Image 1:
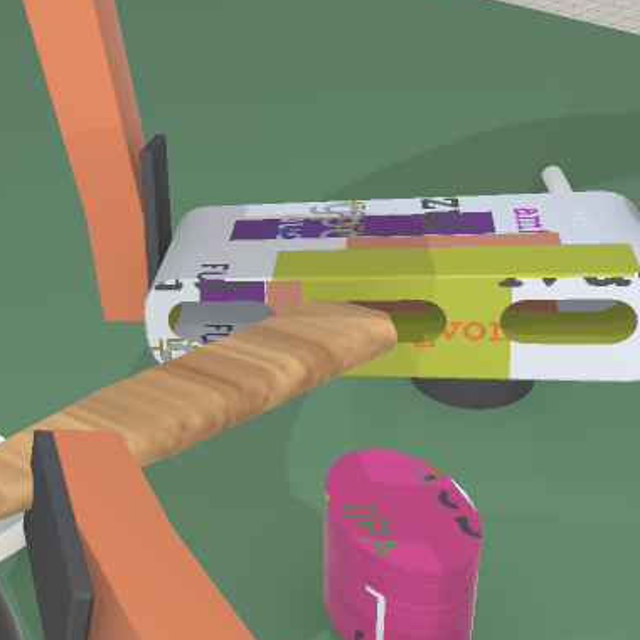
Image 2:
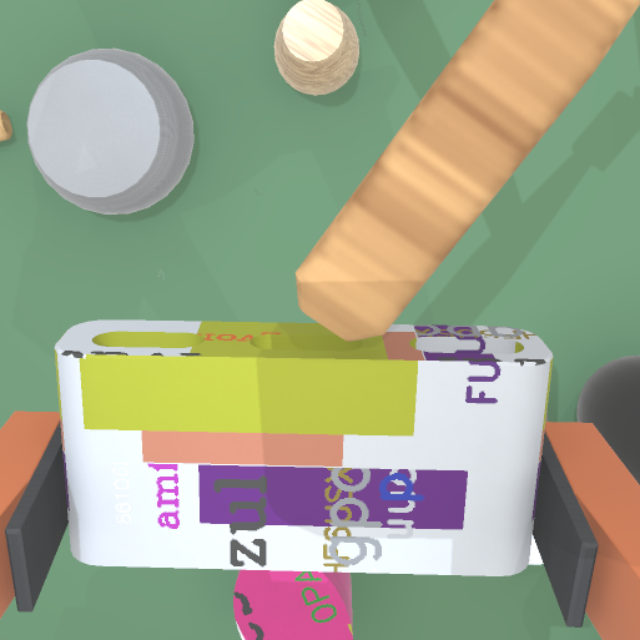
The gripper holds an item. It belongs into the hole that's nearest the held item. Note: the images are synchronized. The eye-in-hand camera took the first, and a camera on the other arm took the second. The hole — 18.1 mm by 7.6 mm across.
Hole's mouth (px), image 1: (384, 321)
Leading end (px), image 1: (364, 318)
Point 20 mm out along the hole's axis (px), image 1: (383, 377)
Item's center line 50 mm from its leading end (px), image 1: (140, 419)
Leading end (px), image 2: (325, 322)
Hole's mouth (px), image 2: (306, 342)
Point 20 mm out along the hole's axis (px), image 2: (308, 218)
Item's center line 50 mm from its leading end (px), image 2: (539, 42)
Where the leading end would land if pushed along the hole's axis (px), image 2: (324, 347)
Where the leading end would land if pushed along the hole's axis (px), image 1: (364, 307)

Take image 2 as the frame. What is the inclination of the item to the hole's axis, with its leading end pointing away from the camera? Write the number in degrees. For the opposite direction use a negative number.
4

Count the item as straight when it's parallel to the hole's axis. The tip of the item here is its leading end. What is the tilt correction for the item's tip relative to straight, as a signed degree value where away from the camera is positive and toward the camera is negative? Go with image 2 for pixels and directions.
-4°

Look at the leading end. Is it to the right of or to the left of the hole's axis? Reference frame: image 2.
Right

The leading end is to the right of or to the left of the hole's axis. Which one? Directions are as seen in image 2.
Right

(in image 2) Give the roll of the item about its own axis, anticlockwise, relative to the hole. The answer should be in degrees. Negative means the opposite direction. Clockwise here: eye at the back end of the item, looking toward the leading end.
-1

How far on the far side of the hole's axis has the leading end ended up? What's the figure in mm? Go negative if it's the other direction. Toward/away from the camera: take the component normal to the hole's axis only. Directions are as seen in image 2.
-2

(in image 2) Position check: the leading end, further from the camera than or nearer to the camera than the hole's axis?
Nearer

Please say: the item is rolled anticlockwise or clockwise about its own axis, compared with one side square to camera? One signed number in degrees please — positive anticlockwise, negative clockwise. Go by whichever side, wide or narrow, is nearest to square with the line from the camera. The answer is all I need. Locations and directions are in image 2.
12

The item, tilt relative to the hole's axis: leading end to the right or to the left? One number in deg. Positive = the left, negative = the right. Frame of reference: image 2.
34
